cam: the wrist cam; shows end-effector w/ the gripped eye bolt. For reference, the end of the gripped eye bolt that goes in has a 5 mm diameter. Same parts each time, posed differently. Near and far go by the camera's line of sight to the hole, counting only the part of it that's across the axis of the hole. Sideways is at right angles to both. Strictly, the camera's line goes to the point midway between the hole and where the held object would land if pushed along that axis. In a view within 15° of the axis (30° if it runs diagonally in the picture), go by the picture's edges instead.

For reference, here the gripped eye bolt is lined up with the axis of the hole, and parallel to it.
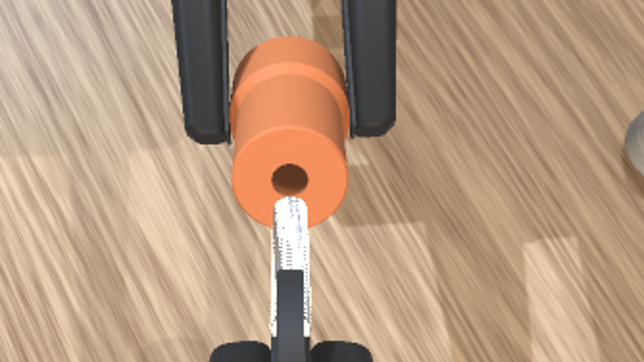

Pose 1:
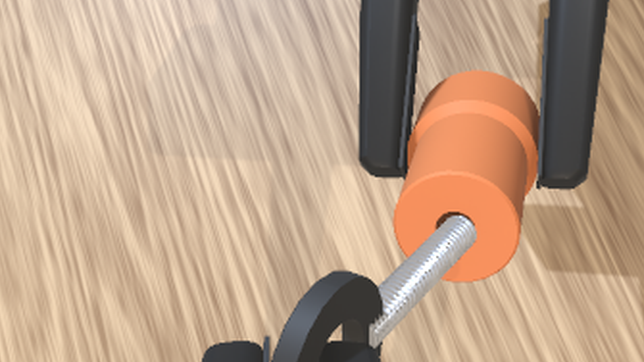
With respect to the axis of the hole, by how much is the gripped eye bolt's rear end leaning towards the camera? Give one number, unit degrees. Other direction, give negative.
-2
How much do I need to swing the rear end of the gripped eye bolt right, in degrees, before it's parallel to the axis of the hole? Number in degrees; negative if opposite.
18
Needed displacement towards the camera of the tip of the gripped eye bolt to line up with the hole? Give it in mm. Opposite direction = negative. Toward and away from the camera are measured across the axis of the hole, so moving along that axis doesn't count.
-1.6
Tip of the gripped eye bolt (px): [461, 231]

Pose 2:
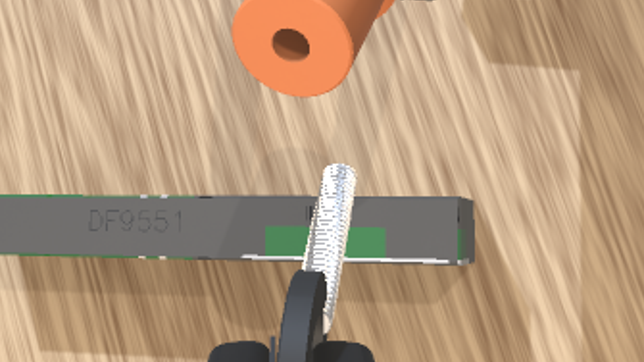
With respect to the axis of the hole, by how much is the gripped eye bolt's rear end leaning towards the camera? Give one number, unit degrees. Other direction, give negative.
6
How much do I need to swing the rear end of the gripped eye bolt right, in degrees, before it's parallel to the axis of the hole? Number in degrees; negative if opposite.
-7
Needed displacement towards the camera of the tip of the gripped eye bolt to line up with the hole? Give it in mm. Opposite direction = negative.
10.9
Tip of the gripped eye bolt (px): [339, 176]

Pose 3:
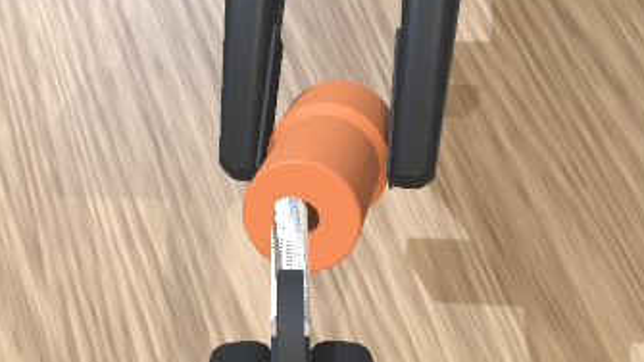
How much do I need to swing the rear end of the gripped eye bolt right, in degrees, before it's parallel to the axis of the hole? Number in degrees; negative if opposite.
-13
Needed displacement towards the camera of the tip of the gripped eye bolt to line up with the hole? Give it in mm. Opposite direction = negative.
-1.8
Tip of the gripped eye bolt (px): [290, 210]

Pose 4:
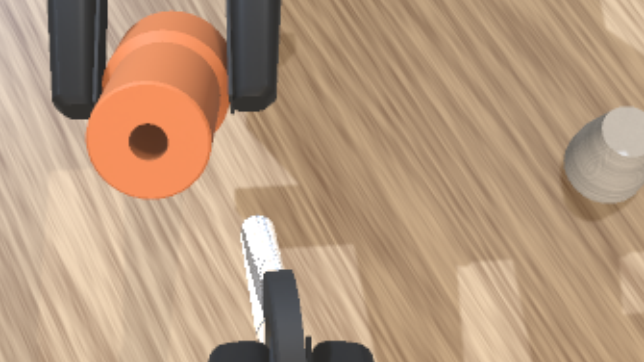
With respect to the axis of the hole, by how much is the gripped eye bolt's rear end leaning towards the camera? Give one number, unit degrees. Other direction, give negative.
1
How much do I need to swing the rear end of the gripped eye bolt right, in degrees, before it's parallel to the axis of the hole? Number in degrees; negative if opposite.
-6
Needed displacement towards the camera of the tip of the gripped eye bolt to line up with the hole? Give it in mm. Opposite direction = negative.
9.9
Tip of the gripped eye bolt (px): [257, 229]

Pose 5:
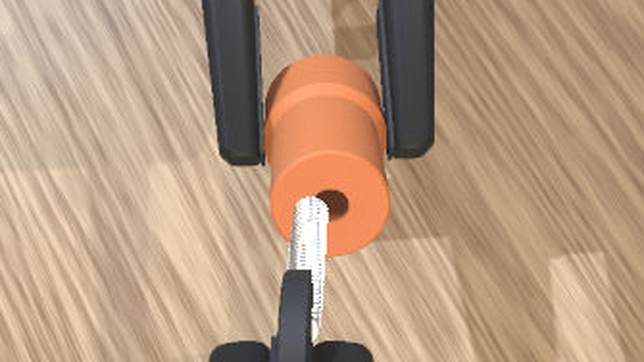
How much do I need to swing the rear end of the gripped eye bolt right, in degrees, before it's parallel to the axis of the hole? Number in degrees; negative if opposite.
4
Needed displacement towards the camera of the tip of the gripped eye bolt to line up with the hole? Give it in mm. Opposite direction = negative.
-1.9
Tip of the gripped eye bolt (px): [310, 211]

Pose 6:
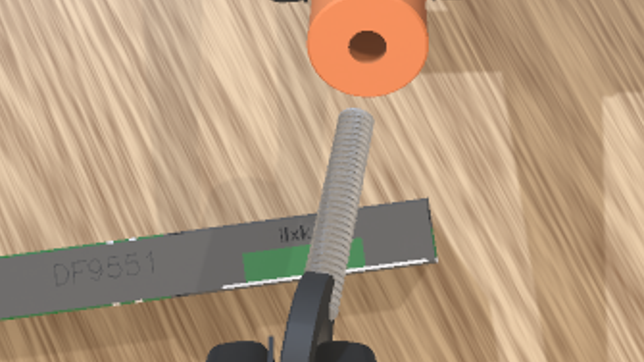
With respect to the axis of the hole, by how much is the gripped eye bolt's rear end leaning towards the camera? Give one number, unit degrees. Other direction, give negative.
-18
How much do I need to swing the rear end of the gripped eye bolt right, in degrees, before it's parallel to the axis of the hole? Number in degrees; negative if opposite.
8
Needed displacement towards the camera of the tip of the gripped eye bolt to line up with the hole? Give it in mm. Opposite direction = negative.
0.8
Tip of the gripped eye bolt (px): [356, 118]

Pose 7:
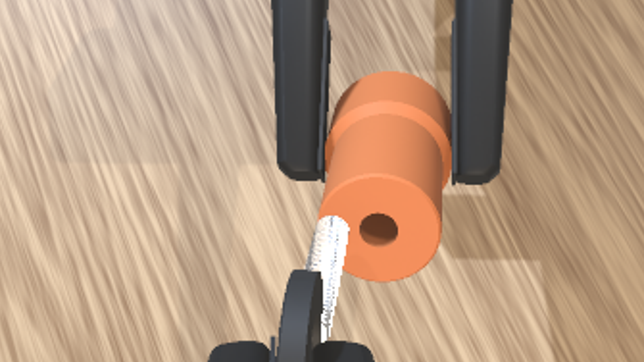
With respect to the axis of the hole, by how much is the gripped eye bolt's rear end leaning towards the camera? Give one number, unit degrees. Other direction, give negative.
5
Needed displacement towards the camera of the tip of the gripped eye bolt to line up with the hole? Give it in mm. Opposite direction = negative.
0.8
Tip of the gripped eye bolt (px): [332, 230]
